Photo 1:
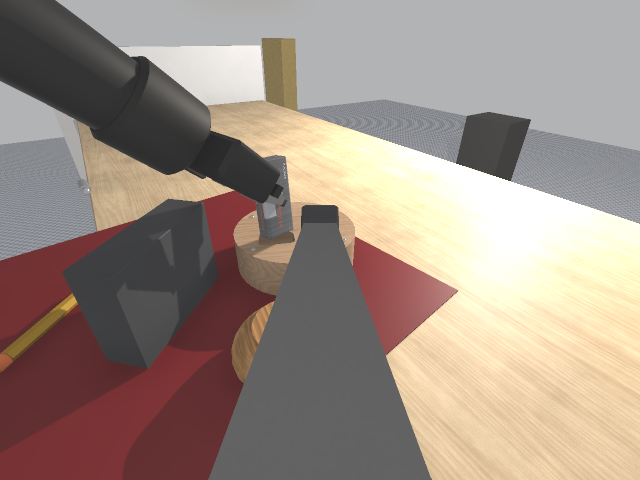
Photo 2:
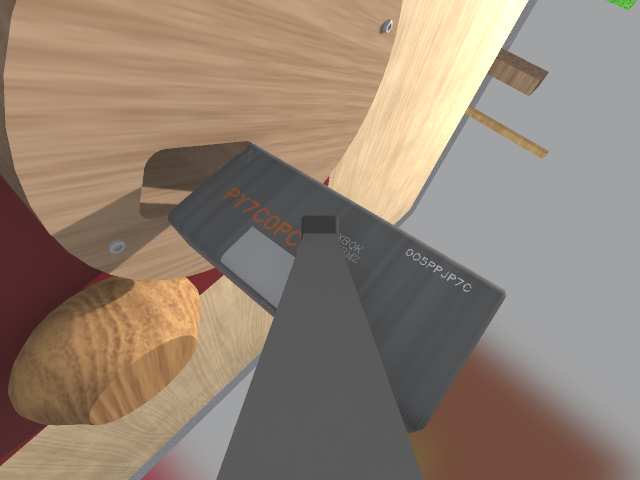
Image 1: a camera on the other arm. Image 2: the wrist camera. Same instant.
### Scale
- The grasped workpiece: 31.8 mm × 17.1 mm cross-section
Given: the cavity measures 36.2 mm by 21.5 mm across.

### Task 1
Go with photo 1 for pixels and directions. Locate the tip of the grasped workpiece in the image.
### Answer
[277, 232]

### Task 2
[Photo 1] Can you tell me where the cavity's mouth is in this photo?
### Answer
[276, 238]

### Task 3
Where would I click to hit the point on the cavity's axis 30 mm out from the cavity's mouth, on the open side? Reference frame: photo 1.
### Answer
[274, 211]

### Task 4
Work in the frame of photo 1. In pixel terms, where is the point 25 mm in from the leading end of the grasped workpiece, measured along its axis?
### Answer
[274, 208]

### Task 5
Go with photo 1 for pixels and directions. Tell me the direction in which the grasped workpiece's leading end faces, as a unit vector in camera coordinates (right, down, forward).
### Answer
[0.07, 0.91, 0.41]

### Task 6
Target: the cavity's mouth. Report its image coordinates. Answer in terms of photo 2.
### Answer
[202, 178]

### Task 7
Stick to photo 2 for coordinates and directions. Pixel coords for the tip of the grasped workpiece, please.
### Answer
[221, 194]

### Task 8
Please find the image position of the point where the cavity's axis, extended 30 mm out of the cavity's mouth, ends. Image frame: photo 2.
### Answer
[275, 242]

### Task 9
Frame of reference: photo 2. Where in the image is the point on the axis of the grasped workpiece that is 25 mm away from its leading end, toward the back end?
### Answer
[284, 239]

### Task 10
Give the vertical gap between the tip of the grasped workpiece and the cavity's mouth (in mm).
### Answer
7.2 mm

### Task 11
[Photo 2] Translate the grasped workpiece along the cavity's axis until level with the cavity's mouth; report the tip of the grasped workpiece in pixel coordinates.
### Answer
[205, 180]

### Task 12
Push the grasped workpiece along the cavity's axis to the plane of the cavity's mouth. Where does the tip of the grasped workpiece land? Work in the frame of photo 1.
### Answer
[277, 238]

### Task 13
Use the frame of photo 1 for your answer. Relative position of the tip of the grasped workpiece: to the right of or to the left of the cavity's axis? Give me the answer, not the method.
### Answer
right

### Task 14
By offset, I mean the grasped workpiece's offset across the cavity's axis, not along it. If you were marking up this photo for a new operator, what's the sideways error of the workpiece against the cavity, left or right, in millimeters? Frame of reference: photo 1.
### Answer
Right, 1.4 mm

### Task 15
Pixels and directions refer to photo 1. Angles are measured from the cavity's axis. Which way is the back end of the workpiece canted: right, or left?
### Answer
It's canted left.

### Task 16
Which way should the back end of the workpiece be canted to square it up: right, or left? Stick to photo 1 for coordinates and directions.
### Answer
It should be canted right.

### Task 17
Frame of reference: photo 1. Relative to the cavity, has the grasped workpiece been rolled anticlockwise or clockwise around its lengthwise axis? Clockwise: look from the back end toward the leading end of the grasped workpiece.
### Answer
anticlockwise

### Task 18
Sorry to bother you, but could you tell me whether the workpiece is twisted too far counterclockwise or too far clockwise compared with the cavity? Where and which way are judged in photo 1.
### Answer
Counterclockwise

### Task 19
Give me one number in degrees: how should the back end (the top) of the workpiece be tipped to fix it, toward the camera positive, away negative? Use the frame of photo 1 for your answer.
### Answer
+8°

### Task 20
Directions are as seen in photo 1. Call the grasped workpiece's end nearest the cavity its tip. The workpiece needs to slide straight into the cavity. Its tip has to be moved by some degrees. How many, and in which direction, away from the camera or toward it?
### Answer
8 degrees, away from the camera.

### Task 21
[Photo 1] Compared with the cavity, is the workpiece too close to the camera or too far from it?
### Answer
Too close

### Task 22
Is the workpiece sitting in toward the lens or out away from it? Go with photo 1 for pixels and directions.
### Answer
in

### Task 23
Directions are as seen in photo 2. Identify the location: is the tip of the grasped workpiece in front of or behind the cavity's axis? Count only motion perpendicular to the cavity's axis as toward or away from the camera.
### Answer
behind
